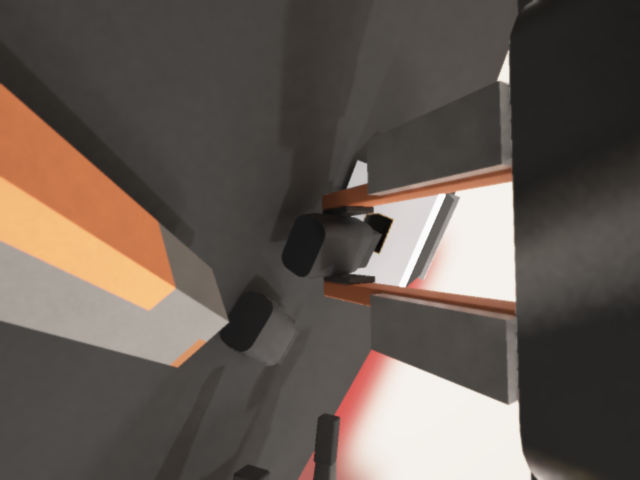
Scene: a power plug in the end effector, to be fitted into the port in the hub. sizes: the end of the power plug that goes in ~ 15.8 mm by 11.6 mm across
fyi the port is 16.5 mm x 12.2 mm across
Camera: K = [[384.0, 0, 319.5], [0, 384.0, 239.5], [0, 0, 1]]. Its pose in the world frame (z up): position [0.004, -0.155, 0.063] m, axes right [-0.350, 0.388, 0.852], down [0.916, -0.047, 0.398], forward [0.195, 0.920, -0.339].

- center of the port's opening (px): (373, 231)
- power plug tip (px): (363, 244)
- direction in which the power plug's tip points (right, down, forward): [0.55, 0.00, 0.83]
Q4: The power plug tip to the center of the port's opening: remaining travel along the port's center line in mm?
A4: Can't tell exactly from nearly end-on: roughly 0 to 18 mm. A look from the side would settle it.
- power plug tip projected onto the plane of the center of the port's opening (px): (370, 243)
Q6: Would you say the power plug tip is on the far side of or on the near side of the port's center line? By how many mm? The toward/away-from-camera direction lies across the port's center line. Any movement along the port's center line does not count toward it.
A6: 2.4 mm to the far side
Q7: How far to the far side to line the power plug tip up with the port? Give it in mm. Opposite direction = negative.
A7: -2.4
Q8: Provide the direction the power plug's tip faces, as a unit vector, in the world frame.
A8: [-0.03, 0.98, 0.19]
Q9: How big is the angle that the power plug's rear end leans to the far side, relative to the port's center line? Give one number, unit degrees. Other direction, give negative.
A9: +10.3
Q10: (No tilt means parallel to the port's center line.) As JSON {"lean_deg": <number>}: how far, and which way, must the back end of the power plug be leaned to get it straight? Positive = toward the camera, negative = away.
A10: {"lean_deg": 10.3}
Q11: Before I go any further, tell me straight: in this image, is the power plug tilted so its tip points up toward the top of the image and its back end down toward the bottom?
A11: No
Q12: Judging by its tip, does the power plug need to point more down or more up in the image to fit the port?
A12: up
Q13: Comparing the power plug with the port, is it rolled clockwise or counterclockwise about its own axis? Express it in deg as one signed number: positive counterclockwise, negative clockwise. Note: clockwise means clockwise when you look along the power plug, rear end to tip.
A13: -3.9
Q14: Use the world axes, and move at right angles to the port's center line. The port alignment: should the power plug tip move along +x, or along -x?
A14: -x
